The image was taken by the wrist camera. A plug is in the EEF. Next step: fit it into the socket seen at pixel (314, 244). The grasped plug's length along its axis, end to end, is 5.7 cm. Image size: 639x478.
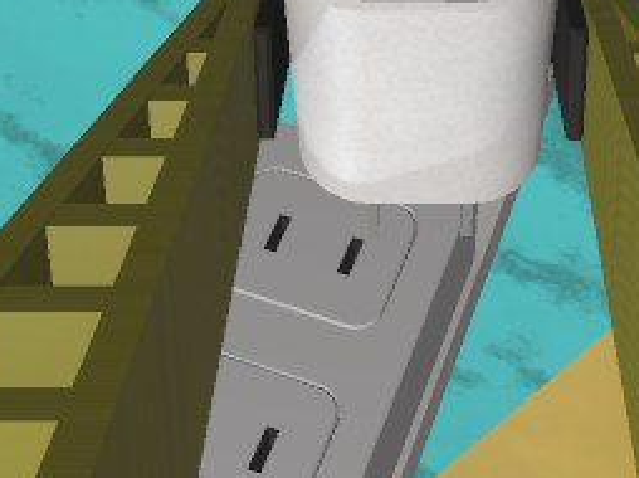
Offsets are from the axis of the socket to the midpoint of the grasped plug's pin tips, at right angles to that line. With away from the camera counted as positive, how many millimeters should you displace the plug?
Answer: 15 mm

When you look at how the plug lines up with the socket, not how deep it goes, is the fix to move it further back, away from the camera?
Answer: Yes

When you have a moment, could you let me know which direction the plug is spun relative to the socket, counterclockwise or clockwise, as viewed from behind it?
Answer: Counterclockwise

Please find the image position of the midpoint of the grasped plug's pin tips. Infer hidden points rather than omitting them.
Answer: [420, 218]

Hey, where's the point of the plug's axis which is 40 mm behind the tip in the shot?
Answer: [421, 35]

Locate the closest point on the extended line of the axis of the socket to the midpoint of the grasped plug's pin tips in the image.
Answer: [303, 138]

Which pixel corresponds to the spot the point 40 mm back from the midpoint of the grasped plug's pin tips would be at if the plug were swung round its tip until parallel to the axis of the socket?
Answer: [421, 35]

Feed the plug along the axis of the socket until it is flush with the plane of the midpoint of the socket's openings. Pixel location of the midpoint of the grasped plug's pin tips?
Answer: [419, 321]
